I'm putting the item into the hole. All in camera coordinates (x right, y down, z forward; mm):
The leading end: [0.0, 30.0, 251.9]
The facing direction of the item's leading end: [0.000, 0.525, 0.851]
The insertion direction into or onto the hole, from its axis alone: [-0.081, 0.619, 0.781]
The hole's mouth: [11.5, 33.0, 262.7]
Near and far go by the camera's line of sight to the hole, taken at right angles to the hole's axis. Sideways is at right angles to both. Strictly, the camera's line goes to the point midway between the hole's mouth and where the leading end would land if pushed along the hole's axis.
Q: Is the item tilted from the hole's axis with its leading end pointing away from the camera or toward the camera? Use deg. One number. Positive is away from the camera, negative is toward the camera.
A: 7
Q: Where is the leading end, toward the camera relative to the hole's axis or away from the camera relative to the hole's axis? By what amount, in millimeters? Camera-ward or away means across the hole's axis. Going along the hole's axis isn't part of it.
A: Toward, 6 mm
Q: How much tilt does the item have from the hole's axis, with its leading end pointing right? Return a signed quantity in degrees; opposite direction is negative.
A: 3
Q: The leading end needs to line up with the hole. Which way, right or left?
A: Right
